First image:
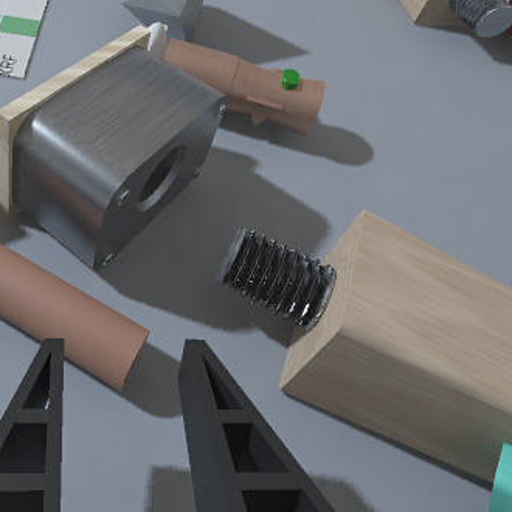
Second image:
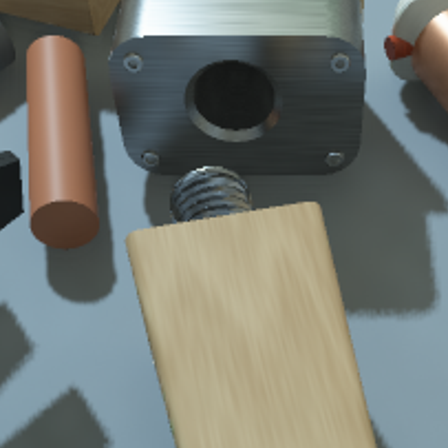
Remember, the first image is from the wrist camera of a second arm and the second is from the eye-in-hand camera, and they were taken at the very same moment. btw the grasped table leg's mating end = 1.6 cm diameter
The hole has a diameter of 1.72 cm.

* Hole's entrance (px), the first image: (162, 178)
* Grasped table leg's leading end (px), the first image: (228, 253)
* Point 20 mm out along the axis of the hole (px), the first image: (229, 225)
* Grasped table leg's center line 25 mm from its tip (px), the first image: (333, 305)
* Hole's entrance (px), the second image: (233, 102)
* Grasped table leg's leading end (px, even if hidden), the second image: (208, 195)
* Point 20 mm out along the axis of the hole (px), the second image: (229, 168)
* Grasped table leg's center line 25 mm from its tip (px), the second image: (232, 292)
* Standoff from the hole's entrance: 23 mm
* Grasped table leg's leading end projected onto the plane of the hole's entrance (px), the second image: (215, 117)
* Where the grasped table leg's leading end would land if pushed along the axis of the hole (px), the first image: (149, 197)

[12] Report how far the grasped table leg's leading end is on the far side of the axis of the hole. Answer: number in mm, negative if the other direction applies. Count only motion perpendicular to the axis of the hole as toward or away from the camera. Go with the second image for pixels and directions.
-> 4

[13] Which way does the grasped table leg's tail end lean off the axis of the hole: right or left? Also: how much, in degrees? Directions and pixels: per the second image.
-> 13° right

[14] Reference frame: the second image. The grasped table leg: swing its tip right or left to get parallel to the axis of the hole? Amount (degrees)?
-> 13° right
